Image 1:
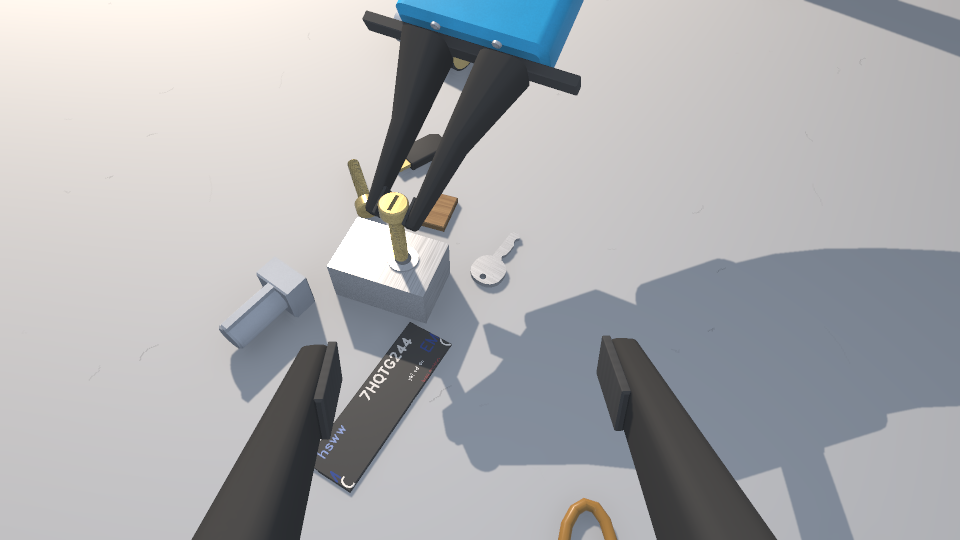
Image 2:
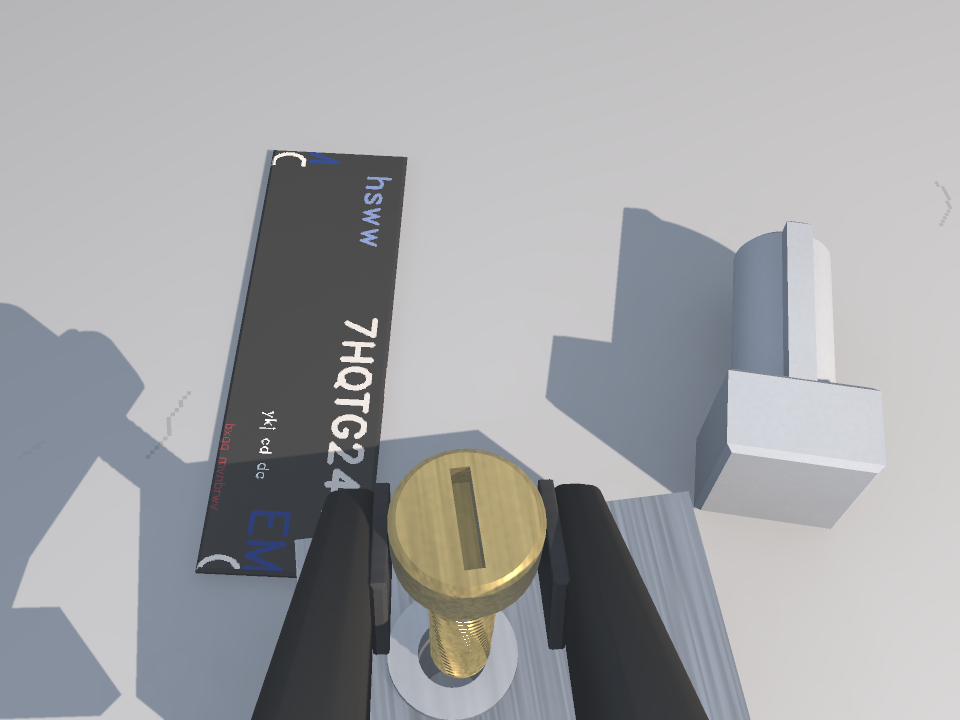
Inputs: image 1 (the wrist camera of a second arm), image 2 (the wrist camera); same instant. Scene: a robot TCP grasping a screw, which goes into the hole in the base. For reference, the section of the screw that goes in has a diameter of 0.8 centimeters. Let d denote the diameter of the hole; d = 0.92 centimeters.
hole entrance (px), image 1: [403, 258]
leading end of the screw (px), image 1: [401, 256]
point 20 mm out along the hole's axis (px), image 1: [399, 235]
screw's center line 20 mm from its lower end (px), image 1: [397, 233]
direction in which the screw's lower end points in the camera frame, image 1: [-0.02, 0.57, 0.82]
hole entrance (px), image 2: [452, 652]
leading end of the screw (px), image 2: [460, 649]
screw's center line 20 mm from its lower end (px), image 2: [462, 599]
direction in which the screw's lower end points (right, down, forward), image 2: [-0.03, 0.52, 0.85]
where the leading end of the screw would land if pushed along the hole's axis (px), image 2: [460, 651]
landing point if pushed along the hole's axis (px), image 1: [401, 257]

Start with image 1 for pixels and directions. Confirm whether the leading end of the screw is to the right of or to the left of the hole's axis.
left

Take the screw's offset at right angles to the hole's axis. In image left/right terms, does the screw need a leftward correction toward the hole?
No

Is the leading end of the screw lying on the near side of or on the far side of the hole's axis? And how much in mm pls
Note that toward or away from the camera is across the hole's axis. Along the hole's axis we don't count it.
far side, 1 mm

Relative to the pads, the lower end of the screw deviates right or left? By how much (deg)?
0°
